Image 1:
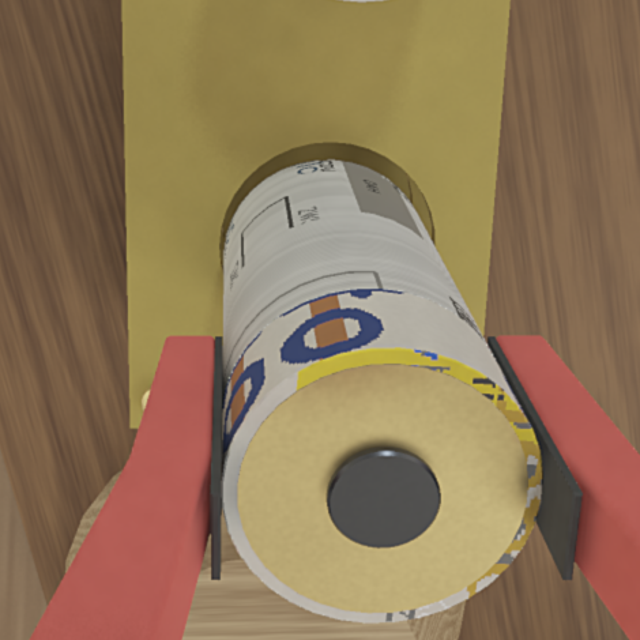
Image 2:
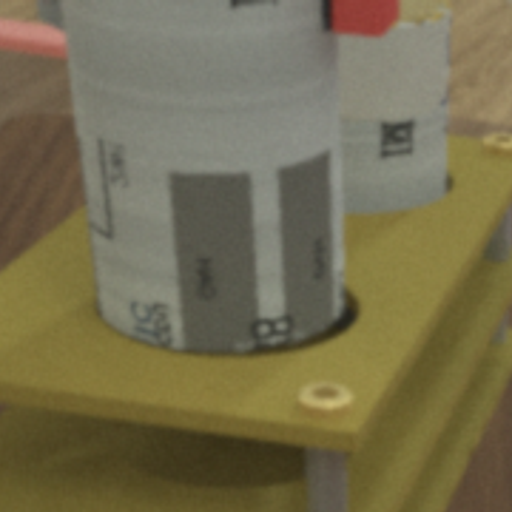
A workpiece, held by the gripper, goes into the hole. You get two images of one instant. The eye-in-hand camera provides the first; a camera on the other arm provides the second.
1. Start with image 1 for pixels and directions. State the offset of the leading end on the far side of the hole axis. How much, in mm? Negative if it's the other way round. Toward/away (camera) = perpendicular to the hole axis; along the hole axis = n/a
1.0
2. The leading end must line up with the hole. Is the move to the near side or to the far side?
Near side
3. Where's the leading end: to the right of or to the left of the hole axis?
Left
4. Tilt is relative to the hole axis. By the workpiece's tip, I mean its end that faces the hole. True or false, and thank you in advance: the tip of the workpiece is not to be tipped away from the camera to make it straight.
False
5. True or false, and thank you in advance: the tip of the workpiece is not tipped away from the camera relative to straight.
True
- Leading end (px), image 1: (324, 254)
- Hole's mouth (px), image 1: (327, 246)
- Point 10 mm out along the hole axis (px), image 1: (334, 269)
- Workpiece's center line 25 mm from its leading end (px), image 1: (341, 327)
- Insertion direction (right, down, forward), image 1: [-0.01, -0.24, 0.97]
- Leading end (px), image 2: (222, 302)
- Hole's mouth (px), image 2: (229, 304)
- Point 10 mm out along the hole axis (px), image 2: (225, 231)
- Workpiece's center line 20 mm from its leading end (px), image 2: (211, 153)
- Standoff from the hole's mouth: 0.7 mm
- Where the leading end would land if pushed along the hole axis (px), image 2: (223, 307)
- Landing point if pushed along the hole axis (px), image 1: (324, 253)
